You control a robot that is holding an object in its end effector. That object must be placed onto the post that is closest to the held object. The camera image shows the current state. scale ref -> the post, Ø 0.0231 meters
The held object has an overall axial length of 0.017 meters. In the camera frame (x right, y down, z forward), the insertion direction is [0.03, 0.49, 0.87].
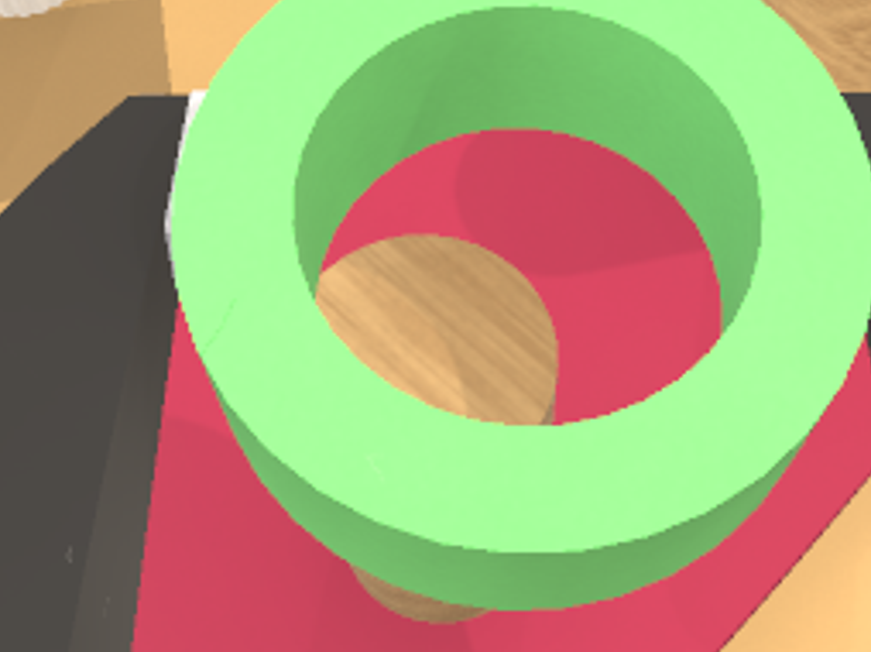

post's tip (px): [419, 358]
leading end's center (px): [519, 305]
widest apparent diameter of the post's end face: 276 px
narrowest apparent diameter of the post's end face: 254 px
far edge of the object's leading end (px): [500, 44]
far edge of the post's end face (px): [414, 235]
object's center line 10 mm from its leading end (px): [524, 249]
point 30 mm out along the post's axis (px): [396, 186]
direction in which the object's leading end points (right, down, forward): [0.00, 0.48, 0.88]
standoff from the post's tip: 11.2 mm
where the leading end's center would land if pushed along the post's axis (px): [518, 360]
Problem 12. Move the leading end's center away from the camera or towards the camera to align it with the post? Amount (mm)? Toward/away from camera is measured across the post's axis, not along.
0.7 mm away
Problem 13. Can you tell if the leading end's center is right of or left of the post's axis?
right
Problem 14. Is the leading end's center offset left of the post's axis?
no
